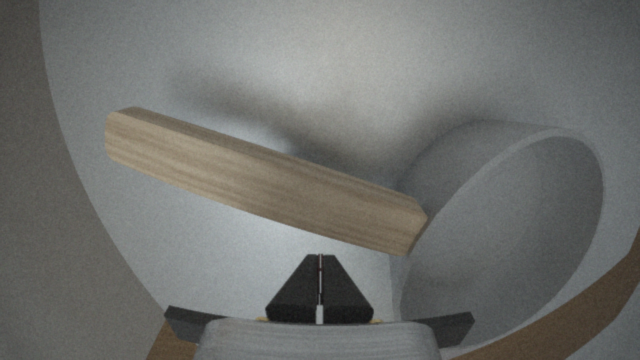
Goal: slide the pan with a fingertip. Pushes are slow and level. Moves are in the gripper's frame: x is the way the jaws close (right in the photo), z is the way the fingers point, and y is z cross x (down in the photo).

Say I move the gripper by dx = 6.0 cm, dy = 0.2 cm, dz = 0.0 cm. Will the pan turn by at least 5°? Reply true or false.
false

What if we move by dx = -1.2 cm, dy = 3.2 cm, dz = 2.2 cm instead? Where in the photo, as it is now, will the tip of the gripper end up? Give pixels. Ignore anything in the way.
[301, 275]

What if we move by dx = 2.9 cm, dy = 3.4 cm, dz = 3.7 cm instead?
[364, 262]

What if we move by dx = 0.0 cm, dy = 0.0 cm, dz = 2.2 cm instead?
[321, 232]

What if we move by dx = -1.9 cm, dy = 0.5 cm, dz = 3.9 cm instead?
[289, 223]

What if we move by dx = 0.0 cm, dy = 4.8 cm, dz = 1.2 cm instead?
[319, 303]

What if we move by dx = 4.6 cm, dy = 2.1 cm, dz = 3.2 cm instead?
[393, 251]

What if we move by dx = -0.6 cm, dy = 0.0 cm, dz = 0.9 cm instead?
[308, 247]
